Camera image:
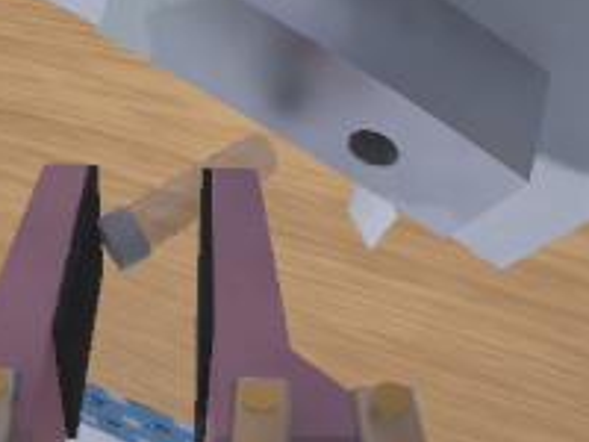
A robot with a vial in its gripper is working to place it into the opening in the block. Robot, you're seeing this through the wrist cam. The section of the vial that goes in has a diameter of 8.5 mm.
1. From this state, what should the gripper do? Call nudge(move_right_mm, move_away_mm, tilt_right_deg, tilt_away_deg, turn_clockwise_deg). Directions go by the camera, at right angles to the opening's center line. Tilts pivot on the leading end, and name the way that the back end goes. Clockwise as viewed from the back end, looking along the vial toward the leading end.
nudge(16.9, -6.2, 30, -6, 0)
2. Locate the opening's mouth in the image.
(372, 149)
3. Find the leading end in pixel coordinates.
(271, 148)
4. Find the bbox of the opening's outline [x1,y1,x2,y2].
[348, 131, 397, 166]
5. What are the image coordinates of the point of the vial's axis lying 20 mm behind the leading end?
(181, 202)
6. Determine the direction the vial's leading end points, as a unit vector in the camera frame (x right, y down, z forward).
[0.83, -0.52, 0.21]
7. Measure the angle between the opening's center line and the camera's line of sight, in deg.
52
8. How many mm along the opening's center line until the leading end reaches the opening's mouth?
4.7 mm
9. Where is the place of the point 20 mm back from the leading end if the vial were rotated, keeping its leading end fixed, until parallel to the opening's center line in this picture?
(228, 233)
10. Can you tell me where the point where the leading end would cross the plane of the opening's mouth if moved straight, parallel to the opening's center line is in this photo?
(280, 129)
